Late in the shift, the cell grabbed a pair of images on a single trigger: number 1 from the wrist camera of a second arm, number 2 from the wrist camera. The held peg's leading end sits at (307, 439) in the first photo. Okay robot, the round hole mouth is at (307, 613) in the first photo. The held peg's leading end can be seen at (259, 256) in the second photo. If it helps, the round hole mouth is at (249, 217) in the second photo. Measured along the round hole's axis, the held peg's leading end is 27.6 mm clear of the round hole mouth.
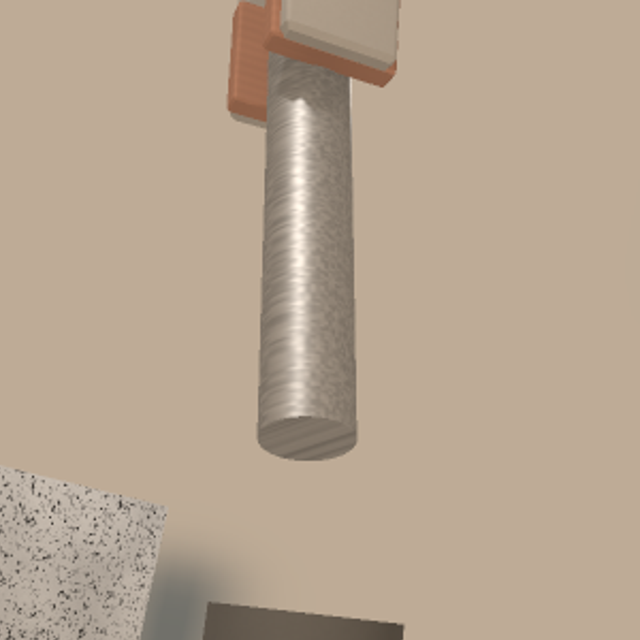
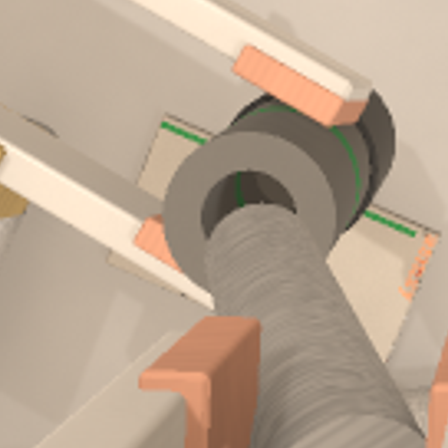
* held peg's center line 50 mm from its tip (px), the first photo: (308, 194)
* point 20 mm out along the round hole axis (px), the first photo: (323, 482)
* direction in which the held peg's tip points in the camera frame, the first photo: [0.04, 0.93, -0.37]
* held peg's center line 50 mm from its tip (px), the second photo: (300, 361)
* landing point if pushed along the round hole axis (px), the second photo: (294, 215)
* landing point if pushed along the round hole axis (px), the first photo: (285, 610)
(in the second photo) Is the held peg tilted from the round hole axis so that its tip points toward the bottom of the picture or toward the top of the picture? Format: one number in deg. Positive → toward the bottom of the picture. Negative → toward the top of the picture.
0.0
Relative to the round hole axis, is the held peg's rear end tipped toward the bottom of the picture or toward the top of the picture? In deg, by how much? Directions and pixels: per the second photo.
0.0°
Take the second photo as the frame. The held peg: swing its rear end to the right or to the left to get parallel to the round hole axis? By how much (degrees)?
left, 17.2°
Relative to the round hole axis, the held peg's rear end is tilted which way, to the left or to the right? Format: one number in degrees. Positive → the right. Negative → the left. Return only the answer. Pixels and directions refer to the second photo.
17.2
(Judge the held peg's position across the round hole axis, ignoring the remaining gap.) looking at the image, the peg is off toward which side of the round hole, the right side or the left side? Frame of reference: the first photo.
the left side
